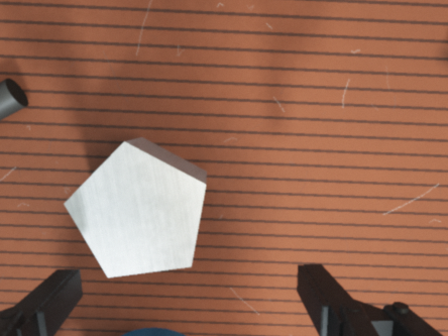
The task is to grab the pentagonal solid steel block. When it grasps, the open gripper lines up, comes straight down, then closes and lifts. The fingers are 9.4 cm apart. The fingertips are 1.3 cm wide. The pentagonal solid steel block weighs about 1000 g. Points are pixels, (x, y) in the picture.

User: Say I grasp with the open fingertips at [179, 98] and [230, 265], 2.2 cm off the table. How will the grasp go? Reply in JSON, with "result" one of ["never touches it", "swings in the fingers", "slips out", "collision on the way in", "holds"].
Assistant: {"result": "slips out"}
